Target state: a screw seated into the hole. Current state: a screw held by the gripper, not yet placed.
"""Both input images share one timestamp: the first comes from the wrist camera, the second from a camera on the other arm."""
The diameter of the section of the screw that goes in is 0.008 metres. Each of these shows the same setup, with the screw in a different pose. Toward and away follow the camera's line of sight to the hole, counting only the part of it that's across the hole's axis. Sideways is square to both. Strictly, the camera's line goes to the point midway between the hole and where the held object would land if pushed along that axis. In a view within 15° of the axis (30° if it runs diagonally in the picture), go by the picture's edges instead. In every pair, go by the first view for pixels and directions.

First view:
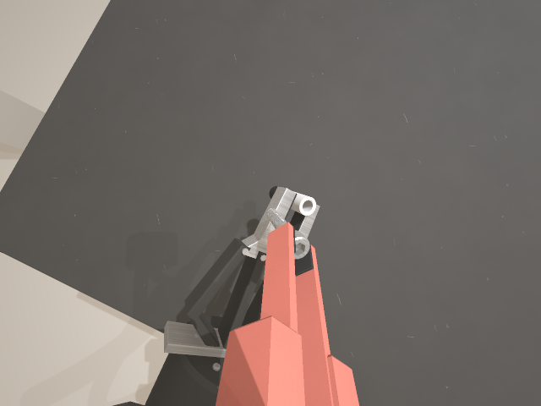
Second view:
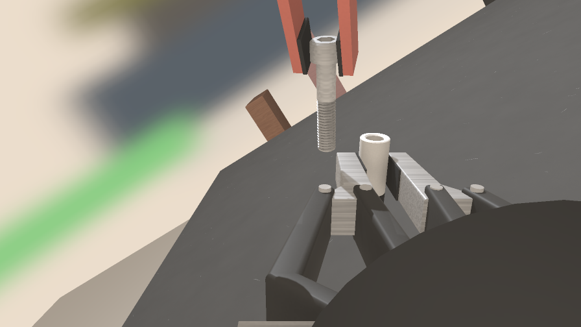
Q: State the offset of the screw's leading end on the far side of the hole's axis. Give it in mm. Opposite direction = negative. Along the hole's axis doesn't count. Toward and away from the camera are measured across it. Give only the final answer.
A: -24.5
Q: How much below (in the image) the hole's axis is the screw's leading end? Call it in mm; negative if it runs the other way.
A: 15.7
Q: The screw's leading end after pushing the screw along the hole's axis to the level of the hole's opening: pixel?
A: (271,213)

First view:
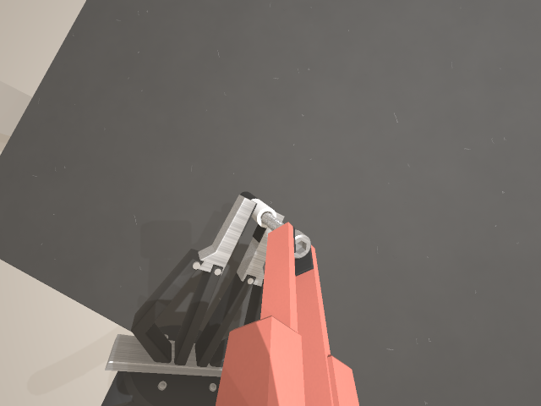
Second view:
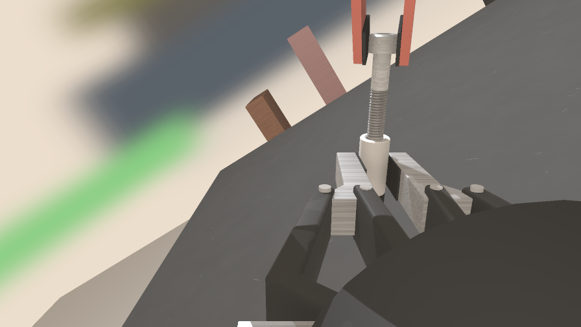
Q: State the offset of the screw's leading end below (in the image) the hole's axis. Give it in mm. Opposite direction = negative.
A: 0.0
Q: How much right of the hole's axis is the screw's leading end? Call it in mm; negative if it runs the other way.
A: 0.0
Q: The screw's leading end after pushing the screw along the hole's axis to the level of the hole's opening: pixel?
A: (267,218)

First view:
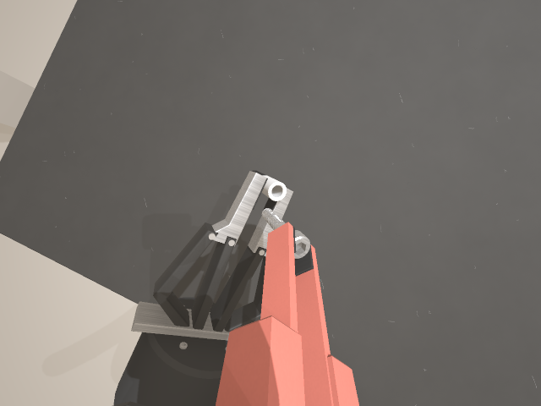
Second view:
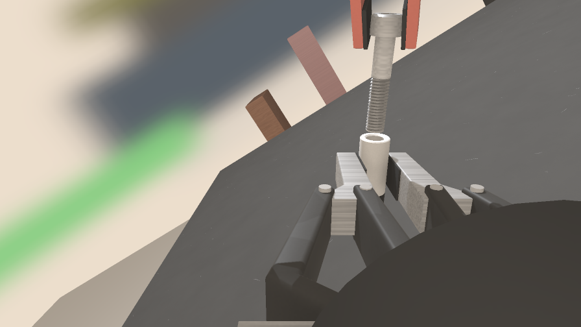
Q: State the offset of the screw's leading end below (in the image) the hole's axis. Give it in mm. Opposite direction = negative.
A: 11.8
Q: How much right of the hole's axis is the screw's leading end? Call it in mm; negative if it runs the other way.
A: -11.3
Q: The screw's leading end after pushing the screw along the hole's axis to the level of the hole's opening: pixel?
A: (262,209)

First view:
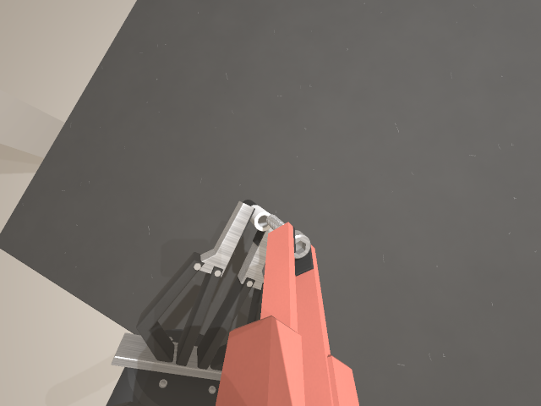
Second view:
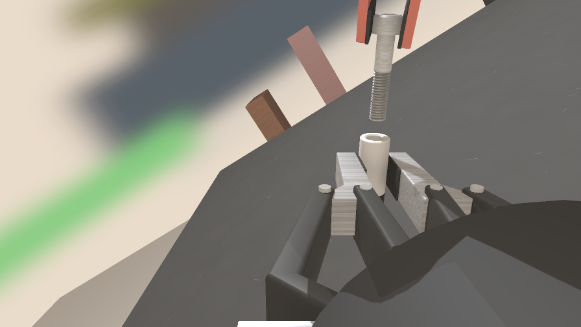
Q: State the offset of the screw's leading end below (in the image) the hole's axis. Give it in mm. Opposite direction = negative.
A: -3.2
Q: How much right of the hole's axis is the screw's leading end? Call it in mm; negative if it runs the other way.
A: 3.1
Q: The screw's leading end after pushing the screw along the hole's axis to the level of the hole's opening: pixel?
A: (268,217)

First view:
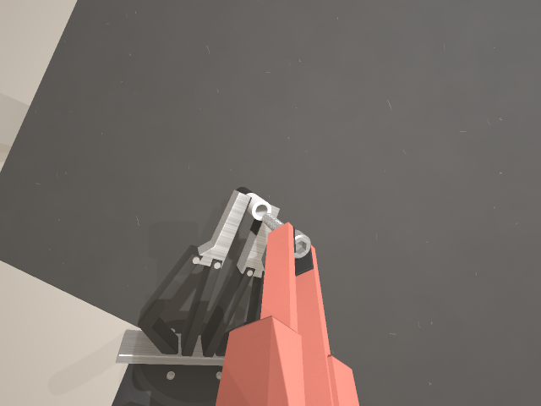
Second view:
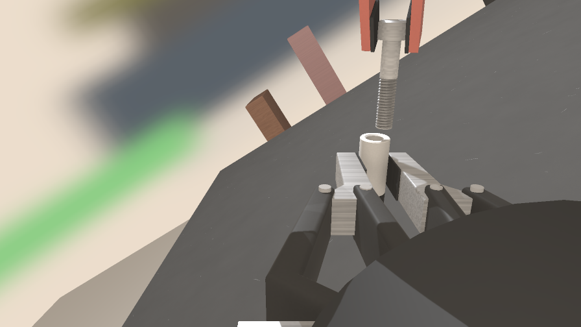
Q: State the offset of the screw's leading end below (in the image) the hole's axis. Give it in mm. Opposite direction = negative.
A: 3.5
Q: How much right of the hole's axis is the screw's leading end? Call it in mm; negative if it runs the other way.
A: 1.7
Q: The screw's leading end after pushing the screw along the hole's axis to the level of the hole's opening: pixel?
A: (264,215)
